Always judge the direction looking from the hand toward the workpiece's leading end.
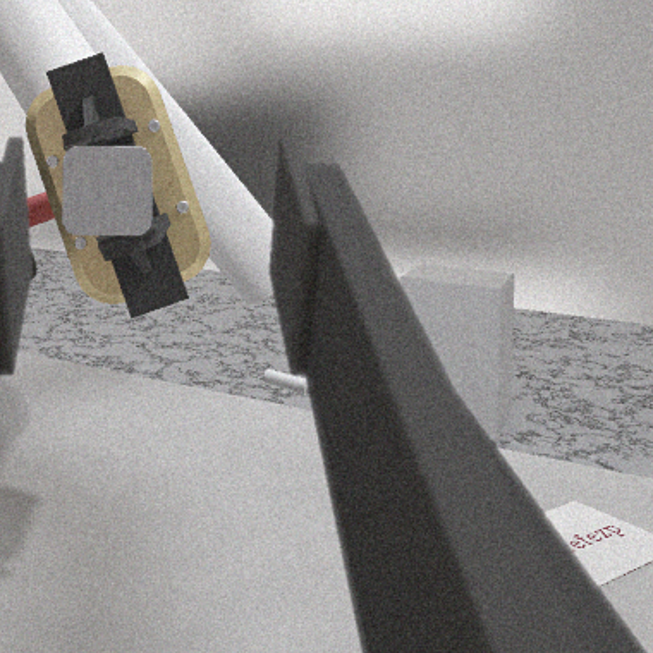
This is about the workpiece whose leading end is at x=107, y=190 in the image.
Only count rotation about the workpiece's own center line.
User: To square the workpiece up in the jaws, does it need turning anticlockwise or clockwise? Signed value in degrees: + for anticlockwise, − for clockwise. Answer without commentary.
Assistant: -20
